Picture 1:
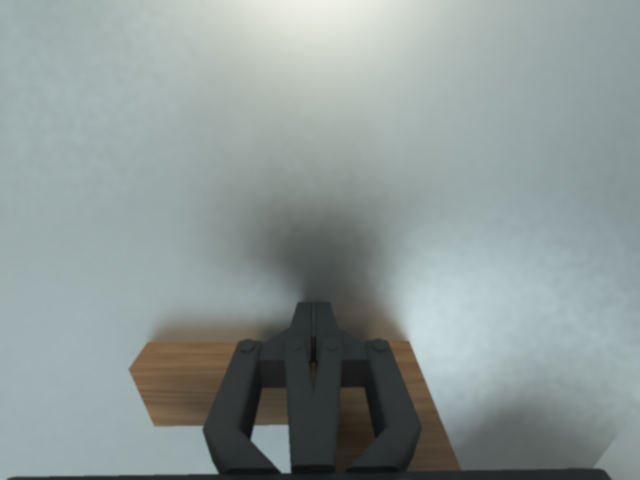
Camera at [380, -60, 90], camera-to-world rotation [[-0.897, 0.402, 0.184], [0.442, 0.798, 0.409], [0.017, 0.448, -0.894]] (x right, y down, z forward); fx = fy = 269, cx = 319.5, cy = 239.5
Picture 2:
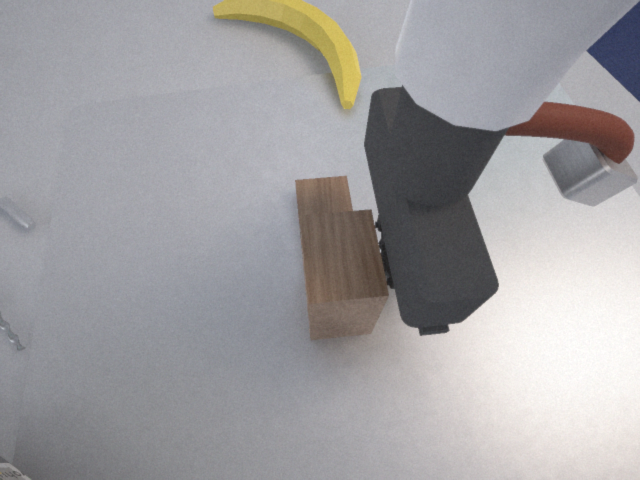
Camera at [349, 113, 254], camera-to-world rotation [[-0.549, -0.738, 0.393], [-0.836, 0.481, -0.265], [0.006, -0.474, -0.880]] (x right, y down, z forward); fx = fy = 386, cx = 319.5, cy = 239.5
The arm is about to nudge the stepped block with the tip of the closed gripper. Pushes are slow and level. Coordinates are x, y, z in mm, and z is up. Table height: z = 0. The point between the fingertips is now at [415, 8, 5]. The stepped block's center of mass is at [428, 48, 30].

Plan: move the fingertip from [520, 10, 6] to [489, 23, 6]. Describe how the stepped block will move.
It slides along with almost no turn.
